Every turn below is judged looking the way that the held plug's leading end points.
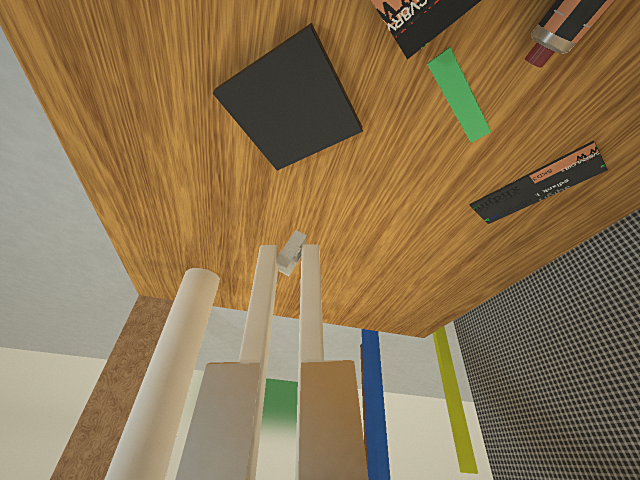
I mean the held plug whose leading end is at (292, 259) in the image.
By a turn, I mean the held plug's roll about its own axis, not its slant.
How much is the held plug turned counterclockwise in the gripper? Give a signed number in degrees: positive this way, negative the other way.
-29
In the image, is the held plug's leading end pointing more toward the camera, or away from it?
Away
